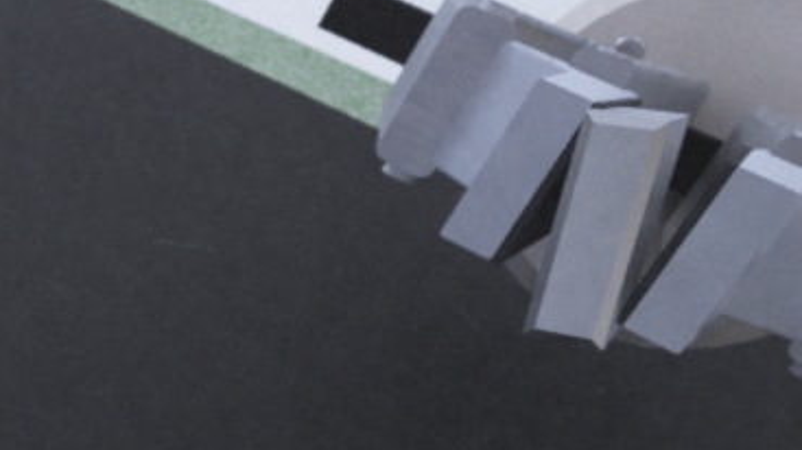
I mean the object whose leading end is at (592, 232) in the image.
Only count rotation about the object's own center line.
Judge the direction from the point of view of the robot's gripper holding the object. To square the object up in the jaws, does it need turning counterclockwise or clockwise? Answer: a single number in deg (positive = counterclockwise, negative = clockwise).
+17
